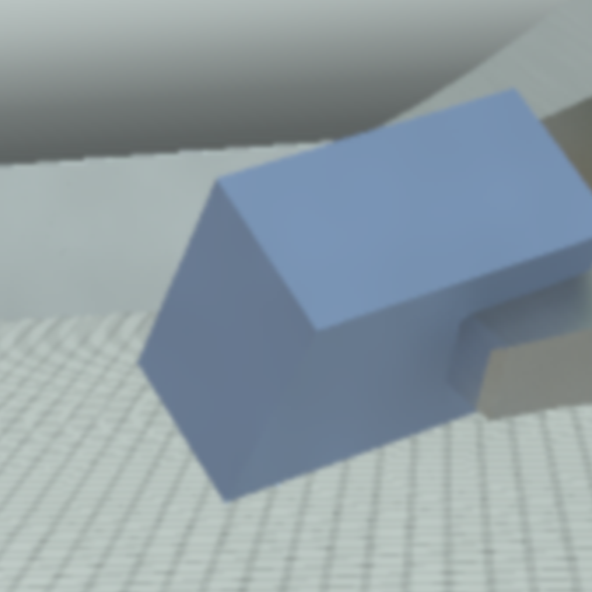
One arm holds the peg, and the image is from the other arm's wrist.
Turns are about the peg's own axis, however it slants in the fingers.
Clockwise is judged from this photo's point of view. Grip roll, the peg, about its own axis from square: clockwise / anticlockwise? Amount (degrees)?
18° clockwise
